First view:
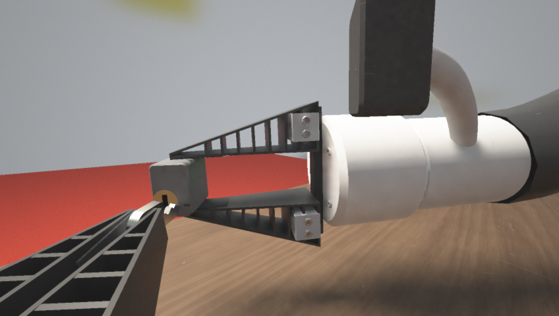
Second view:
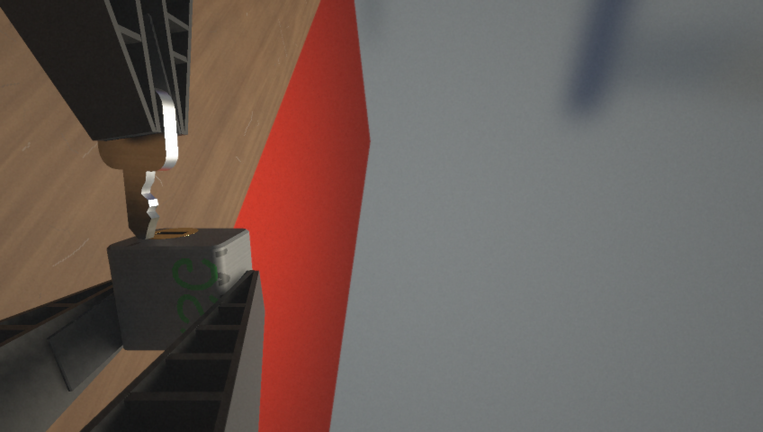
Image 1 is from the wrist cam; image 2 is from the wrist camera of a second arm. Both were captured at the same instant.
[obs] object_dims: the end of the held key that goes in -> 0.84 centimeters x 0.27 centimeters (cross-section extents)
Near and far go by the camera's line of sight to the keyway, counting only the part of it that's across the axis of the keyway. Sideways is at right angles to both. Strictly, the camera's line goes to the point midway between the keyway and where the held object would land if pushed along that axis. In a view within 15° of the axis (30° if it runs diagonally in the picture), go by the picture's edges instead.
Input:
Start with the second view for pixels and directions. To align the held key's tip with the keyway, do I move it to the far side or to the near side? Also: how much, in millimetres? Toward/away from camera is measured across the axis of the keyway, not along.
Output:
Far side, 3 mm
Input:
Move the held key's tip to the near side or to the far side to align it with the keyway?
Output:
Far side
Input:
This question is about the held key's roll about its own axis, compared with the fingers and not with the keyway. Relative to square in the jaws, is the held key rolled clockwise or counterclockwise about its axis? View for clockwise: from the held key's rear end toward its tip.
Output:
Clockwise
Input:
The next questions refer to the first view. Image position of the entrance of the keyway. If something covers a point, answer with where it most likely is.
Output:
[165, 202]
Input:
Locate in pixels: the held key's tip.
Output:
[177, 207]
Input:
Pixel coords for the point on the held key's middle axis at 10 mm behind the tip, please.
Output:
[168, 213]
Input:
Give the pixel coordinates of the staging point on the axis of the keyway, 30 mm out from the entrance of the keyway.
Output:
[132, 226]
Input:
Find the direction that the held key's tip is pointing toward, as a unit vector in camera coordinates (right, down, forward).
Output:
[-0.01, -0.11, 0.99]
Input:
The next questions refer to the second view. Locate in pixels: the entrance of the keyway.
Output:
[171, 233]
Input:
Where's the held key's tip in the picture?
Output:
[145, 238]
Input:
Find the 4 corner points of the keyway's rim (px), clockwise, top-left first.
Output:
[154, 234], [161, 231], [188, 231], [182, 234]
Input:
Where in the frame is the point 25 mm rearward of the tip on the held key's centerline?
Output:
[138, 151]
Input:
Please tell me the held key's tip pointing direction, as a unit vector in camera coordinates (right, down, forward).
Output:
[-0.05, 0.98, 0.18]
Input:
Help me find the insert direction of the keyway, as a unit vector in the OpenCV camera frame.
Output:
[0.00, 0.98, 0.19]
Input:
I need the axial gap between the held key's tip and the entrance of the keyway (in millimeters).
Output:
0 mm
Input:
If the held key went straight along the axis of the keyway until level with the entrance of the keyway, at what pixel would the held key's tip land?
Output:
[146, 238]
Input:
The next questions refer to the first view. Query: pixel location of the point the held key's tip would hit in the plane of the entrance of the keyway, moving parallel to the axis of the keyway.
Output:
[177, 206]
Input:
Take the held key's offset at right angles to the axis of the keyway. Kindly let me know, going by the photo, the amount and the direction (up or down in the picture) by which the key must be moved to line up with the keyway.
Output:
Up, 7 mm
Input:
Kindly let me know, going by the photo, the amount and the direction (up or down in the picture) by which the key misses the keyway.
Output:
Down, 7 mm
